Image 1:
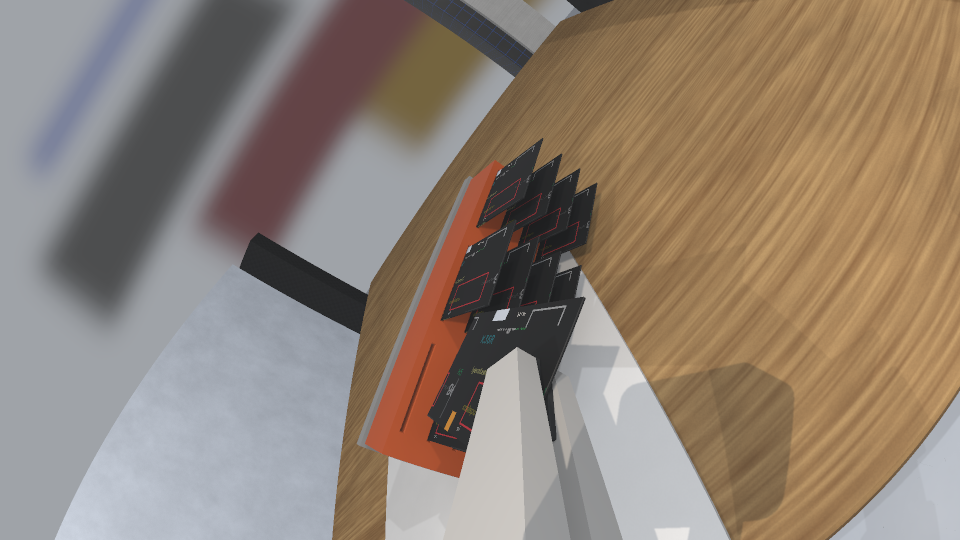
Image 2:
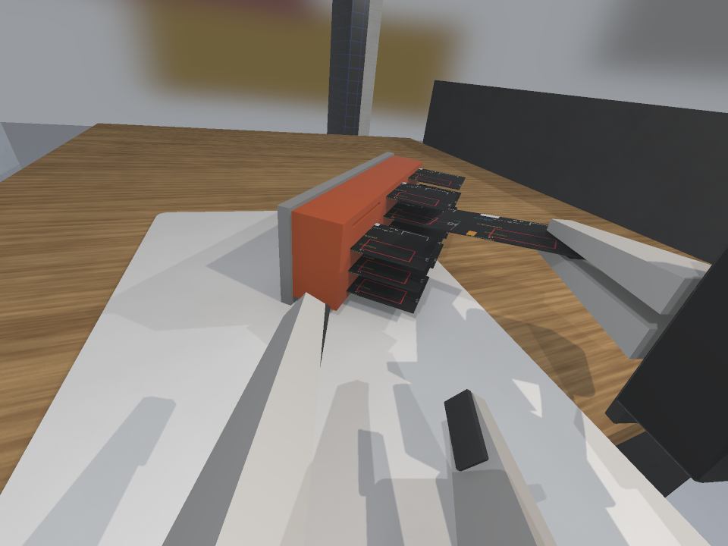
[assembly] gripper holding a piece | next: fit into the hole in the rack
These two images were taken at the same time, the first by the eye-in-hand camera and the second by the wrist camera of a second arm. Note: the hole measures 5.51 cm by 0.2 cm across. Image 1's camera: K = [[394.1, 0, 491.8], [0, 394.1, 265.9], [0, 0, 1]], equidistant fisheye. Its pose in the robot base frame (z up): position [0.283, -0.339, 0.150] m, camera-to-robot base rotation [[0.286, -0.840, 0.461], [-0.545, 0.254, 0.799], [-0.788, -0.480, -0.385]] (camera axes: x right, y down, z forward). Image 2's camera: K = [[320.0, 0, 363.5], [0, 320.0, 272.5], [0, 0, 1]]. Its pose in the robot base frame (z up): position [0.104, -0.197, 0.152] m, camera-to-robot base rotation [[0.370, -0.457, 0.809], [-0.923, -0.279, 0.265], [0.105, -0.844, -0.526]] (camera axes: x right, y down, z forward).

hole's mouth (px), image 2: (367, 213)
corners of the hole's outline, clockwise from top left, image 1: (432, 344), (435, 345), (403, 431), (400, 430)
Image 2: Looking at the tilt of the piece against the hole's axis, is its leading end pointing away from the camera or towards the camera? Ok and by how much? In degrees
away, 11 deg
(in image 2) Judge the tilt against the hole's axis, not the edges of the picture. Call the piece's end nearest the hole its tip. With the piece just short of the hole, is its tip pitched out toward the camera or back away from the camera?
Back away from the camera
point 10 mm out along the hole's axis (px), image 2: (380, 216)
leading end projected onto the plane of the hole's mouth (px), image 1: (414, 367)
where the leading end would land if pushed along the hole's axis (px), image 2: (373, 201)
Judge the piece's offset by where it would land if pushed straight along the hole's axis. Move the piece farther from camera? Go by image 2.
No
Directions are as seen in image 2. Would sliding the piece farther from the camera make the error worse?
Yes
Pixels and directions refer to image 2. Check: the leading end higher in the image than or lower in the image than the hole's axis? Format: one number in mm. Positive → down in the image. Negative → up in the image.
-9
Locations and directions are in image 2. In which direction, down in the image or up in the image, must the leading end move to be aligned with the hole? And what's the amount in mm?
down, 9 mm
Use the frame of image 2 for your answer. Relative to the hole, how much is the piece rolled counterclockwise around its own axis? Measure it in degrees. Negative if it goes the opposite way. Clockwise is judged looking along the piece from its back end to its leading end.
-3
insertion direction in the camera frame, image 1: [-0.54, 0.25, 0.80]
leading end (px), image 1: (452, 364)
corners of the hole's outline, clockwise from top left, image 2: (352, 224), (380, 201), (379, 204), (352, 227)
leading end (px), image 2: (436, 216)
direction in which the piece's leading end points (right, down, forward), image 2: [-0.85, -0.25, 0.45]
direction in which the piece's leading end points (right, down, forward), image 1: [-0.39, 0.16, 0.90]
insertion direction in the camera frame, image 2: [-0.92, -0.28, 0.26]
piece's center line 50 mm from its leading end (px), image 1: (496, 373)
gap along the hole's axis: 48 mm
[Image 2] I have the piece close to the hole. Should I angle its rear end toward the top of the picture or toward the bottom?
Bottom
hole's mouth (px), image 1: (418, 387)
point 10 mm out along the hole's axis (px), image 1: (425, 387)
